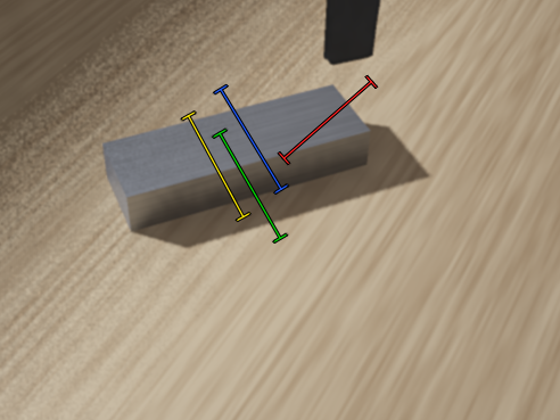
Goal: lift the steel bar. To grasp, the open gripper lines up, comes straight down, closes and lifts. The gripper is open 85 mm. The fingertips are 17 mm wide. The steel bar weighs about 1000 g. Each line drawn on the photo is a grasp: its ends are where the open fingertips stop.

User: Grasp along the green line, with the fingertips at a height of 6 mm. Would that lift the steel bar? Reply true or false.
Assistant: true
